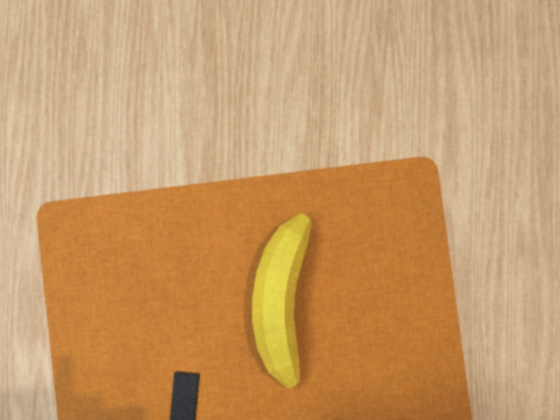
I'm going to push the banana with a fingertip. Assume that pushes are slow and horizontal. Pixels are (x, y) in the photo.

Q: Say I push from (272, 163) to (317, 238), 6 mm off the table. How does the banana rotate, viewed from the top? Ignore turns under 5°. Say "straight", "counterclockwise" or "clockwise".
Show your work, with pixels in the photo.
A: In the photo, it goes mostly down.
The center of mass is at (279, 299).
The push's line passes right of the center of mass.
Pushing down, right of the center of mass, turns it clockwise.
Answer: clockwise
